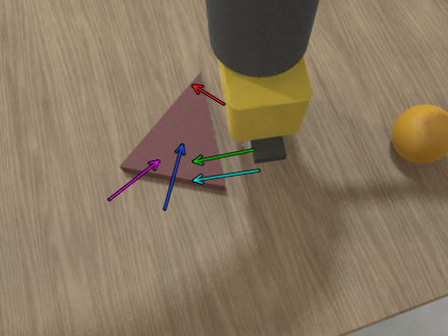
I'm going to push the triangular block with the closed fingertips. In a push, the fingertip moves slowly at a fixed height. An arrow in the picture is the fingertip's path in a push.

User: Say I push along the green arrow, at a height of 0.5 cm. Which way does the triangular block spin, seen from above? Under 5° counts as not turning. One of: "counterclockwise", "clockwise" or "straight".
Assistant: clockwise
